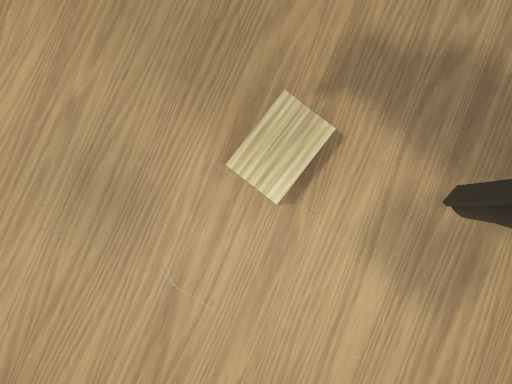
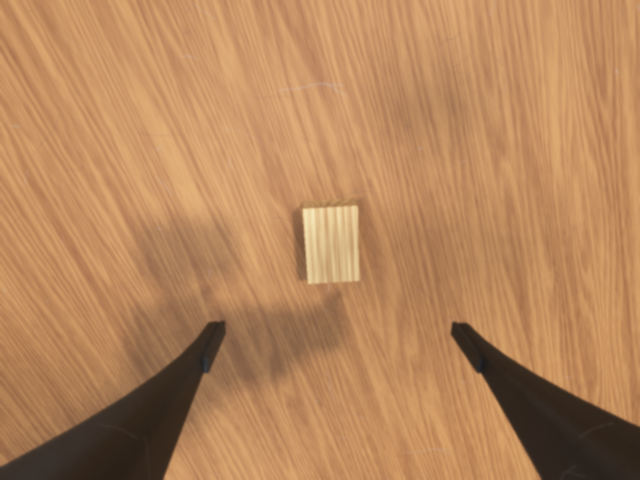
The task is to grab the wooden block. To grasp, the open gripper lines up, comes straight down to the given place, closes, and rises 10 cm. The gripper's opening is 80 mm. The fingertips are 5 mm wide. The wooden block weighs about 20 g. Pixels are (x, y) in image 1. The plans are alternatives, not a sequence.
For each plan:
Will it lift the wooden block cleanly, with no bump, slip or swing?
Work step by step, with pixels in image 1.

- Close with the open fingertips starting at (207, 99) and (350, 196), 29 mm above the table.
Way in: clear.
Between the pads: nothing. They close 5 mm short of it.
Answer: No

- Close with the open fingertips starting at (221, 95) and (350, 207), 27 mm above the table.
Way in: clear.
Between the pads: nothing. They close 4 mm short of it.
Answer: No

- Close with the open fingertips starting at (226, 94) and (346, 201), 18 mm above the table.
Way in: clear.
The fingers overlap it by 6 mm from their tips.
Width at the pads: 30 mm
Once gripped, the pads press on it head-on.
Weight: about 20 g
Center of mass: (279, 150), 2 mm horizontally from the middle of where it's gripped
The pads can hold that.
Answer: Yes

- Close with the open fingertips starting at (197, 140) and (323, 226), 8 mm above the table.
Way in: clear.
The fingers overlap it by 16 mm from their tips.
Width at the pads: 30 mm
Once gripped, the pads press on it head-on.
Weight: about 20 g
Center of mass: (279, 150), 19 mm horizontally from the middle of where it's gripped
The pads can hold that.
Answer: Yes

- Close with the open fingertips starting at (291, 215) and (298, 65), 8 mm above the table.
Way in: clear.
The fingers overlap it by 15 mm from their tips.
They meet a corner or a slope.
That's too steep for friction to hold.
Answer: No

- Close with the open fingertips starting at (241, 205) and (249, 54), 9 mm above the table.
Way in: clear.
The fingers overlap it by 15 mm from their tips.
They meet a corner or a slope.
That's too steep for friction to hold.
Answer: No

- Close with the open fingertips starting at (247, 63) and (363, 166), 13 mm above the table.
Way in: clear.
The fingers overlap it by 11 mm from their tips.
Width at the pads: 30 mm
Once gripped, the pads press on it head-on.
Weight: about 20 g
Center of mass: (279, 150), 23 mm horizontally from the middle of where it's gripped
The pads can hold that.
Answer: Yes

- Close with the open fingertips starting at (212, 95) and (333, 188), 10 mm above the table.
Way in: clear.
The fingers overlap it by 14 mm from their tips.
Width at the pads: 30 mm
Once gripped, the pads press on it head-on.
Weight: about 20 g
Center of mass: (279, 150), 2 mm horizontally from the middle of where it's gripped
The pads can hold that.
Answer: Yes
